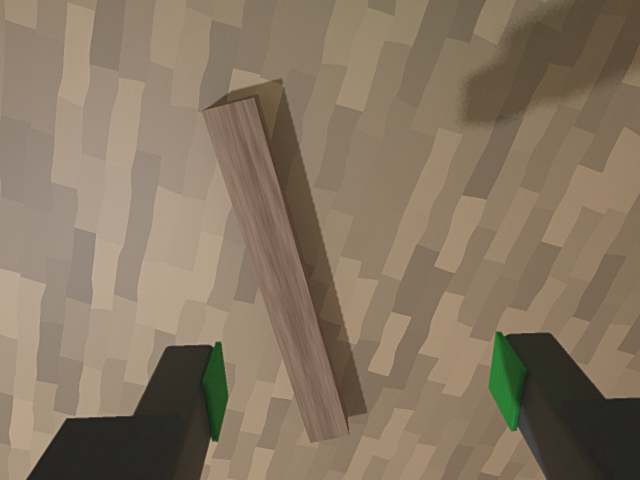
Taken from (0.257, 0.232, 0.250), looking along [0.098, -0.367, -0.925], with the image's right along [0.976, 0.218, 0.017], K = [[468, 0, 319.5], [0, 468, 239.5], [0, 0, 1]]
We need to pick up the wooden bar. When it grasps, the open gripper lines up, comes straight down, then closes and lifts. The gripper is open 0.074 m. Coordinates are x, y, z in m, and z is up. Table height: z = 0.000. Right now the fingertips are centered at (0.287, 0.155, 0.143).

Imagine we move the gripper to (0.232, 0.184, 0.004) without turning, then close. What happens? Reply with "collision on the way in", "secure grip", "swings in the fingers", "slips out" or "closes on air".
secure grip
